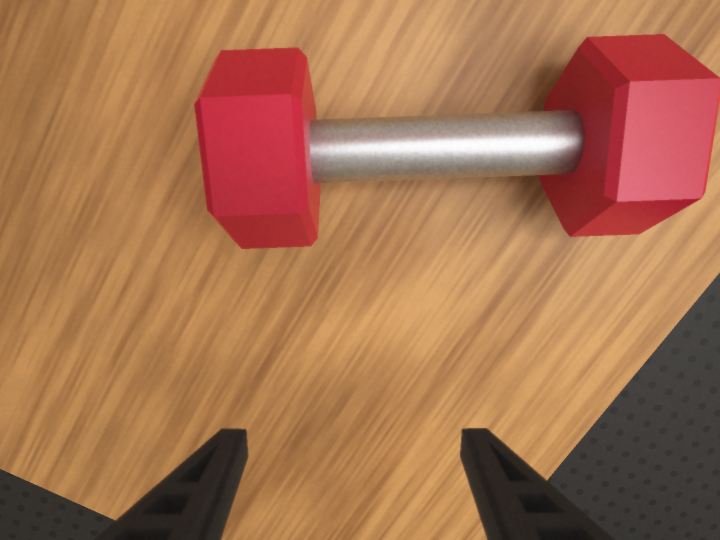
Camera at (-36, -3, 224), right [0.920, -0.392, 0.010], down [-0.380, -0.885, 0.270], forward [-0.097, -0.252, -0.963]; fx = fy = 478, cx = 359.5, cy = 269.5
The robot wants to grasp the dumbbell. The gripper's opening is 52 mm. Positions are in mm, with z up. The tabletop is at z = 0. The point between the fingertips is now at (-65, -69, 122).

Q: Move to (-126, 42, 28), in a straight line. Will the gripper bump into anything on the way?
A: Yes.

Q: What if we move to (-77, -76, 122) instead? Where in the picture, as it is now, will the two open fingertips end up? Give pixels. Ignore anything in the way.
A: (216, 480) and (423, 480)

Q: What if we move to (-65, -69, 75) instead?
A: (277, 356) and (430, 356)
